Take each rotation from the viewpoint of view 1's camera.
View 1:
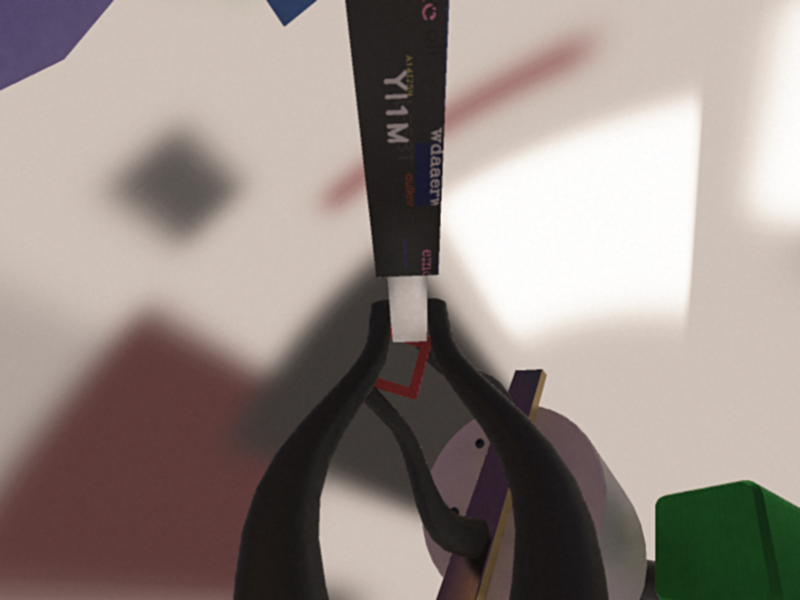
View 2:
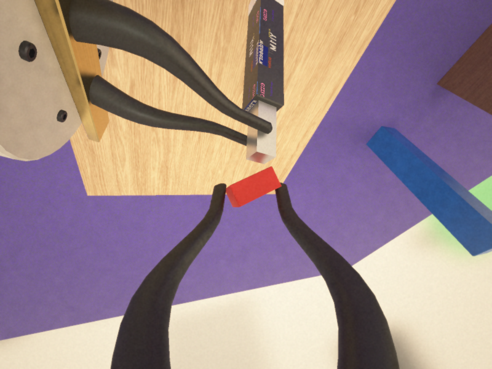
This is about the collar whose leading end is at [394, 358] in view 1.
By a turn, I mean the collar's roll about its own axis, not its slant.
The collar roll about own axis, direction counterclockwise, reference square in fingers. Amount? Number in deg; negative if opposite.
14
